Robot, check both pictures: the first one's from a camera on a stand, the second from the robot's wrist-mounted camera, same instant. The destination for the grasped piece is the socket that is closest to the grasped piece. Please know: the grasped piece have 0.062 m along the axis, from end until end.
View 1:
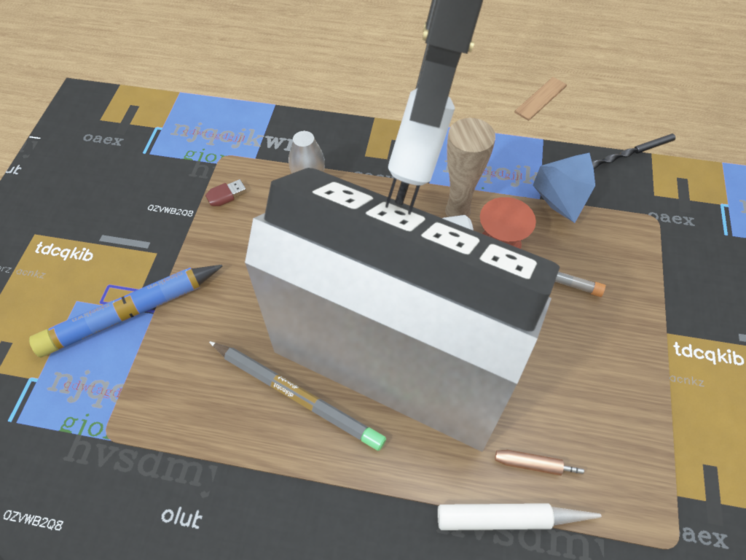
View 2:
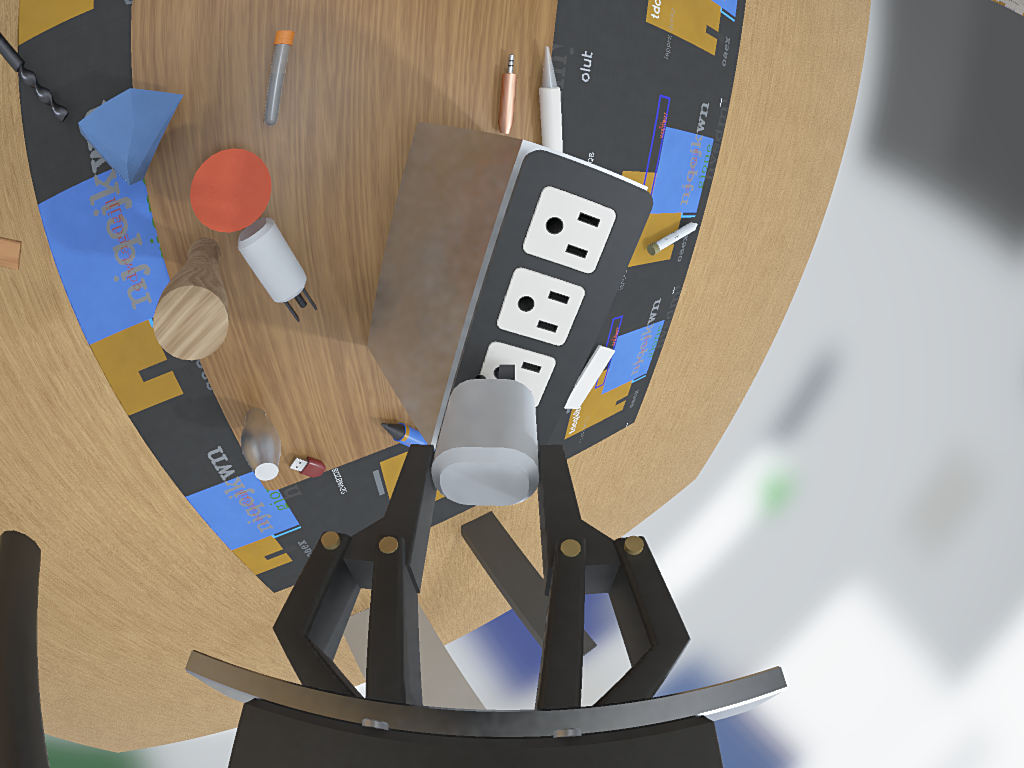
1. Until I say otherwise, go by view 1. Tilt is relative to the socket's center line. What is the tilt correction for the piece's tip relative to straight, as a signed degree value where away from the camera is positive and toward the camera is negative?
+2°
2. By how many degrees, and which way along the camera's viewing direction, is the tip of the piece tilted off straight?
2° toward the camera
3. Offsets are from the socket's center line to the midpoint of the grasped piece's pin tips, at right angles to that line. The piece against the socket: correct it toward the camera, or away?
toward the camera
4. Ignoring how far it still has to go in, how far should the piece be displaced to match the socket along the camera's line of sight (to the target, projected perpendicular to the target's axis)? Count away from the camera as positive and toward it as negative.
-8 mm
